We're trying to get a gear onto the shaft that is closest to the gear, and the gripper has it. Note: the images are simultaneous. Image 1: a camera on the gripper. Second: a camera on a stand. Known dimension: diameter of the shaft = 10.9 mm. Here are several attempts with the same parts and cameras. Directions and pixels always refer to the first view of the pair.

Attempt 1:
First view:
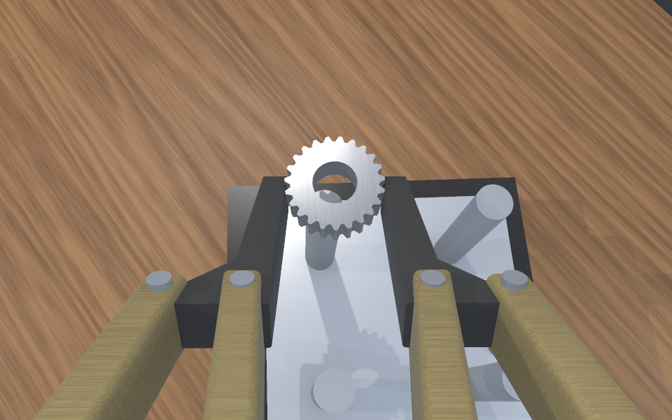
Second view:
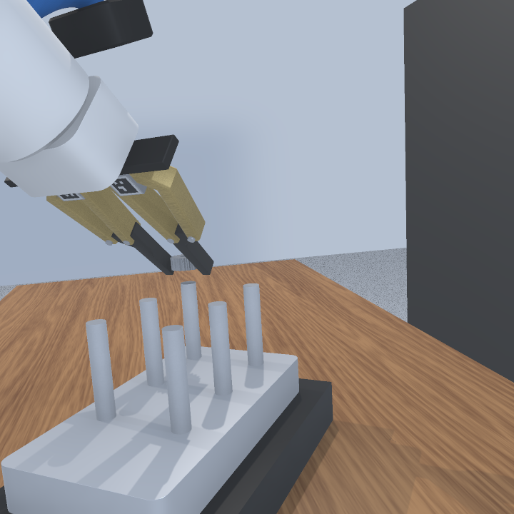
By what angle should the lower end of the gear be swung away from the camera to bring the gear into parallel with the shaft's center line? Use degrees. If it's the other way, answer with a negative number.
0
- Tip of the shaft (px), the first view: (324, 207)
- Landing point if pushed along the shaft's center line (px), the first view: (332, 207)

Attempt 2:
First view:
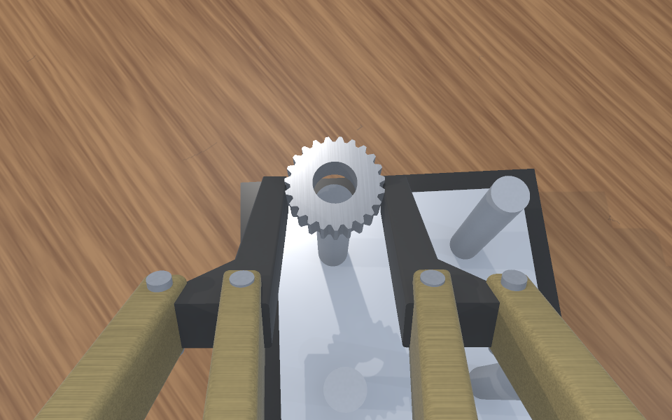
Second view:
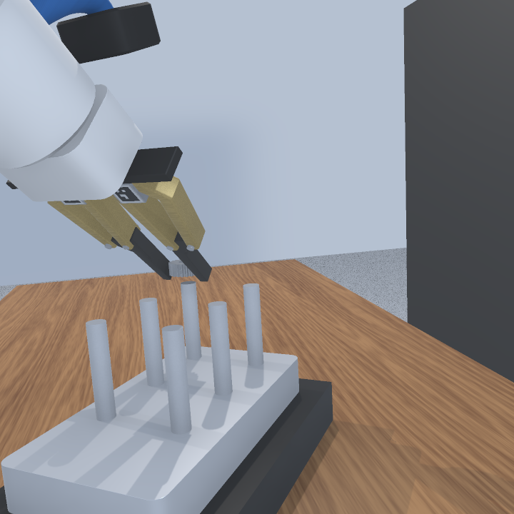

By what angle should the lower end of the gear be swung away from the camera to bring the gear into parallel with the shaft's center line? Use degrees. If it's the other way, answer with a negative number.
0
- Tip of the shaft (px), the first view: (334, 202)
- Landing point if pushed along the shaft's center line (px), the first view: (334, 202)

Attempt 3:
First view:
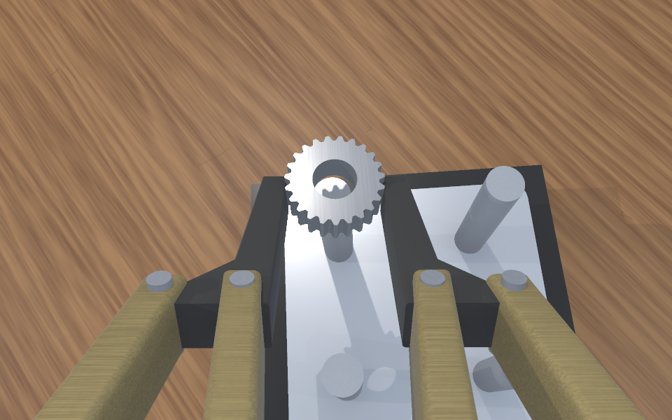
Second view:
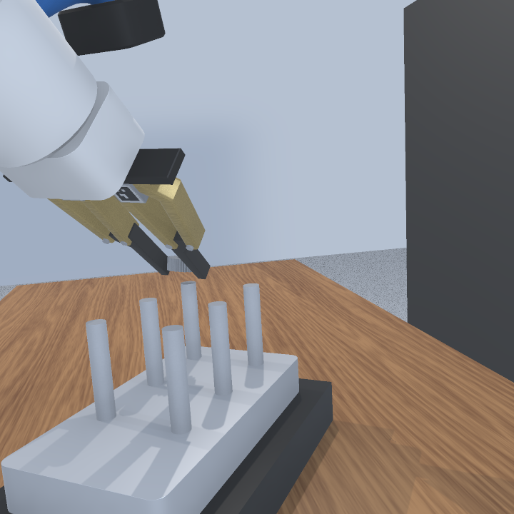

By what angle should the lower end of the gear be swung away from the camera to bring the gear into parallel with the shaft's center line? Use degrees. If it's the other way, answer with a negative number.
4
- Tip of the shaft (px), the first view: (332, 195)
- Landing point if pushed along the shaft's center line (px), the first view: (335, 207)

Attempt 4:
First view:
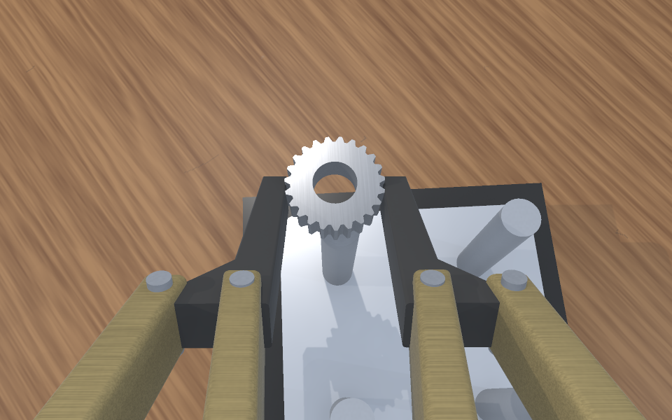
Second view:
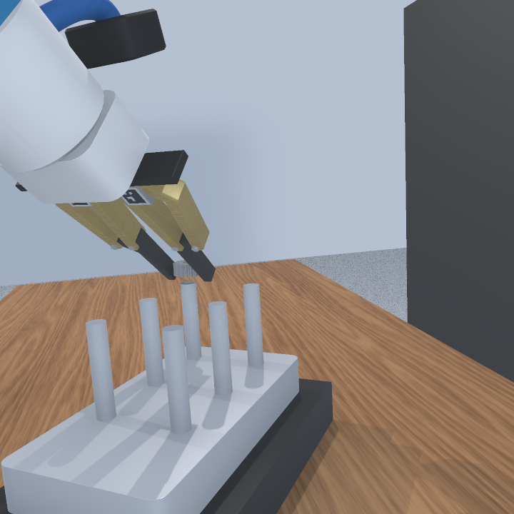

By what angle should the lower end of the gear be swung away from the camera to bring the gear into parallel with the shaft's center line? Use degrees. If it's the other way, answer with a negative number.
0
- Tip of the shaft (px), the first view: (340, 226)
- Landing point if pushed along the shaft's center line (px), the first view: (334, 200)

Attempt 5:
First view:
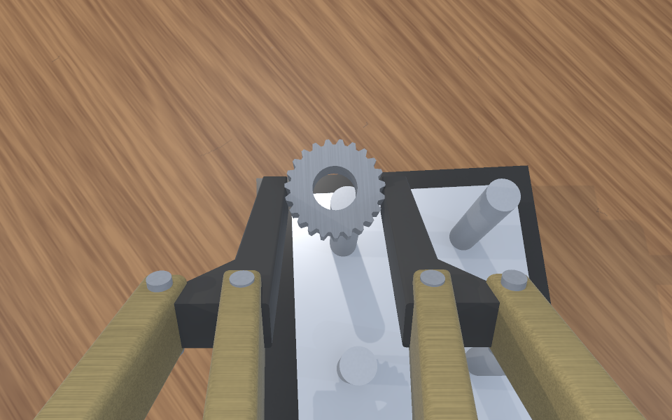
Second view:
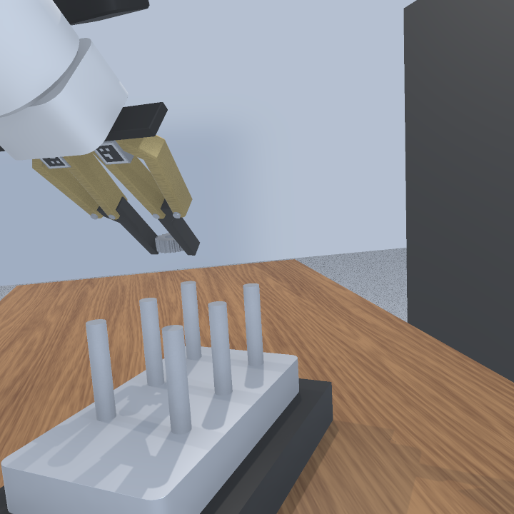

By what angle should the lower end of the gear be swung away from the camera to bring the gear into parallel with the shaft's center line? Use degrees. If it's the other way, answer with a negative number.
-7
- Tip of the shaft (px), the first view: (347, 202)
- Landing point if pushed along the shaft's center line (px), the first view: (333, 220)
